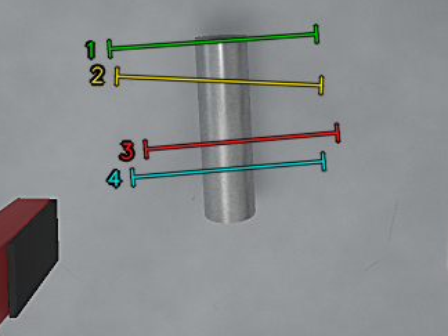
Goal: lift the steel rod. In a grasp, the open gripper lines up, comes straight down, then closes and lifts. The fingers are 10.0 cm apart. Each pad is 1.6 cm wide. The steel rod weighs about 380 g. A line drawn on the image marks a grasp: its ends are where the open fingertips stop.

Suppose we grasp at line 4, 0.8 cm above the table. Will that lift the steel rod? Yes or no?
Yes
